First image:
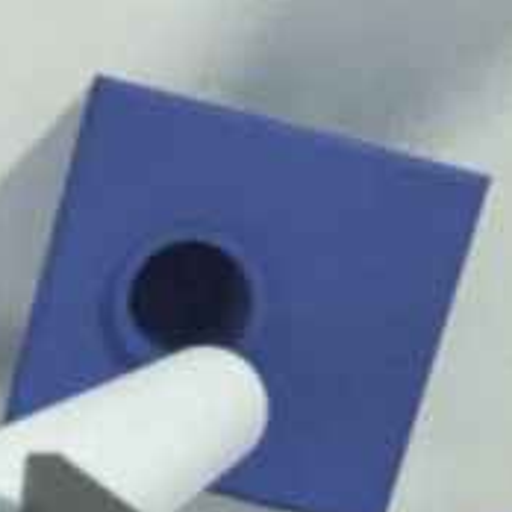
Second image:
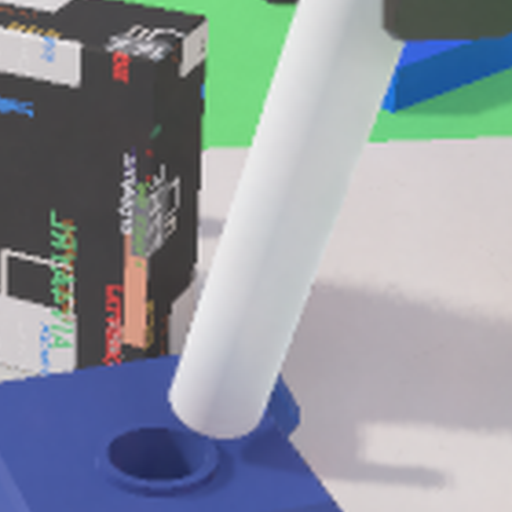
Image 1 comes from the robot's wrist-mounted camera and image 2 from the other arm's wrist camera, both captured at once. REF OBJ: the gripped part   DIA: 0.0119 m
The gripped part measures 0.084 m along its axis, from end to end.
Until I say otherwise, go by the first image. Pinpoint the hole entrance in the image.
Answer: (190, 302)
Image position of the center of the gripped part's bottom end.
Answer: (206, 407)
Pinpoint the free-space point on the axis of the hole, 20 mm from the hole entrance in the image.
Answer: (210, 328)
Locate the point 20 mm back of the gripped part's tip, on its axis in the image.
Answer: (148, 442)
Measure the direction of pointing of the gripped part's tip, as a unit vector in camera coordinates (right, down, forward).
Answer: [0.40, -0.11, 0.91]
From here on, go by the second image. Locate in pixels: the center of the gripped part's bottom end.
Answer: (216, 402)
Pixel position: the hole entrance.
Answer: (156, 453)
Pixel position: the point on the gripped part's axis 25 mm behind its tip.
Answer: (264, 267)
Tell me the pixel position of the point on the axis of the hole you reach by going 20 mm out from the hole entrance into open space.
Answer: (162, 315)
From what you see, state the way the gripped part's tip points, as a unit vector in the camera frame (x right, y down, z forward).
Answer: [-0.10, 0.66, 0.74]
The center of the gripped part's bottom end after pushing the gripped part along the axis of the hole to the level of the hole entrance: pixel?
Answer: (215, 426)
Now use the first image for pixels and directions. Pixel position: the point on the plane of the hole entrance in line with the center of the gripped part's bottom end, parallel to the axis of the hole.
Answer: (202, 400)
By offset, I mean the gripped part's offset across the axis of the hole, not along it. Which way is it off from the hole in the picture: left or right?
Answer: Right
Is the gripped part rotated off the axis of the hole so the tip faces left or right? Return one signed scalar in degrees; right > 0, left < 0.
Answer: 20
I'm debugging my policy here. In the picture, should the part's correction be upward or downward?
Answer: Upward
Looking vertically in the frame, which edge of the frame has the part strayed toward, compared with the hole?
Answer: The bottom edge
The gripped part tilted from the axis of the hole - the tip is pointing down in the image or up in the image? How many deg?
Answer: 1° down
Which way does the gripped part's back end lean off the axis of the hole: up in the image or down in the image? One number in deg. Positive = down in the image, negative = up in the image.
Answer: -1
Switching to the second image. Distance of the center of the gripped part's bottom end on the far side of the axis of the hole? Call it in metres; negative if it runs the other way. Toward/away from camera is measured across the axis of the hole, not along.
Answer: 0.0071
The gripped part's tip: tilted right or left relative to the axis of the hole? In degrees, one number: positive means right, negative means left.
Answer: -11
